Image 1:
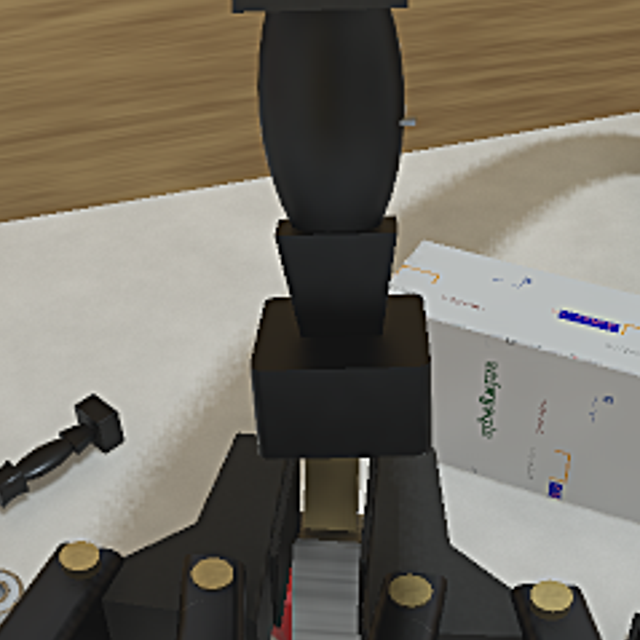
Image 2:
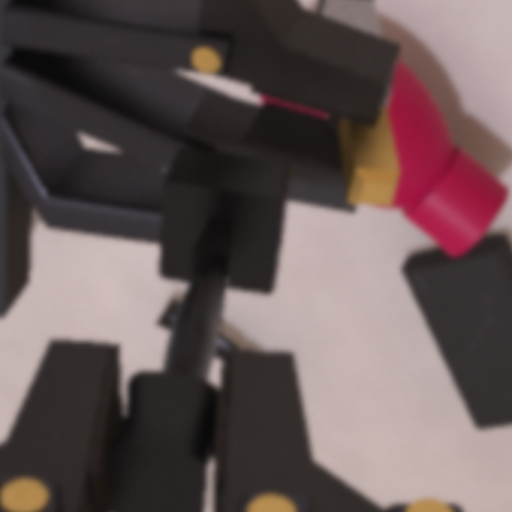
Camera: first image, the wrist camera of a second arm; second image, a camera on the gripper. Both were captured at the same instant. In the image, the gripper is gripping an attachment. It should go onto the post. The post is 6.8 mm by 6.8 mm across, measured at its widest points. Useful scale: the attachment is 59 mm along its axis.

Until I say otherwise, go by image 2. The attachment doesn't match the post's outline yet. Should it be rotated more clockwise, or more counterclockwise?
It should be rotated more clockwise.

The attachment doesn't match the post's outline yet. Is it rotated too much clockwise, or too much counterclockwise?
It's rotated too much counterclockwise.

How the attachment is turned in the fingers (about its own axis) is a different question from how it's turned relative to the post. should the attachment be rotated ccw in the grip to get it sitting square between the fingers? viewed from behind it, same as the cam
yes

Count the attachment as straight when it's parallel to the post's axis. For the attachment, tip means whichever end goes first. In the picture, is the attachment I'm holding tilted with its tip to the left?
No

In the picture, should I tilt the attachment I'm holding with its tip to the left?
Yes

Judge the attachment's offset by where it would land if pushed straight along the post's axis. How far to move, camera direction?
2.0 mm away from the camera.

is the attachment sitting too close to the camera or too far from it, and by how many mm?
too close to the camera, 2.0 mm

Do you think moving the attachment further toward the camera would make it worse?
Yes

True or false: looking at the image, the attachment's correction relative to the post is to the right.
True

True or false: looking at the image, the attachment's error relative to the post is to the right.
False

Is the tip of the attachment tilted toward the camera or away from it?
away

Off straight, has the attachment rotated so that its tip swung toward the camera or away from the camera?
Away from the camera
